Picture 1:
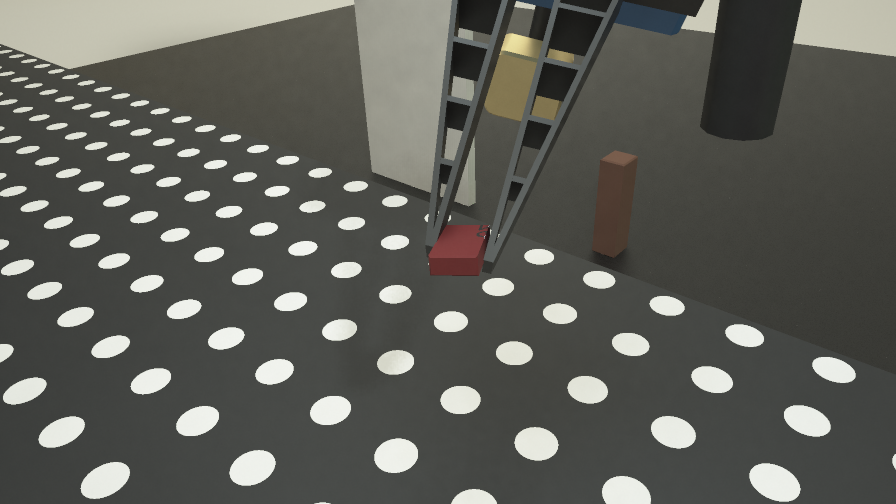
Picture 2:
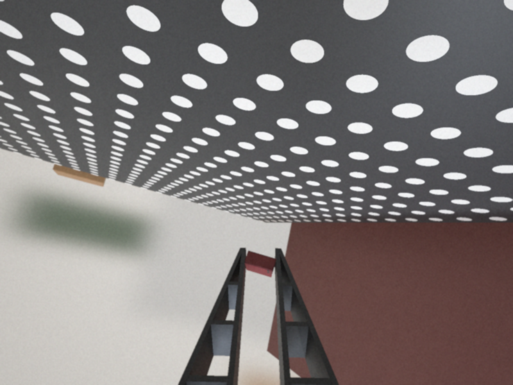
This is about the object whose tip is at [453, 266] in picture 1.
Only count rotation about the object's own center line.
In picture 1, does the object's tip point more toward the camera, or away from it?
toward
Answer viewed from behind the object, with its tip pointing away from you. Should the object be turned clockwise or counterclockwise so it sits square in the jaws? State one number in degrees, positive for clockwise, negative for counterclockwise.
-16
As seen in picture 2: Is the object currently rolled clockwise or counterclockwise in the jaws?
clockwise
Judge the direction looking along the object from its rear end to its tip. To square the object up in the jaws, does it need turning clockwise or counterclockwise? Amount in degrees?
16° counterclockwise
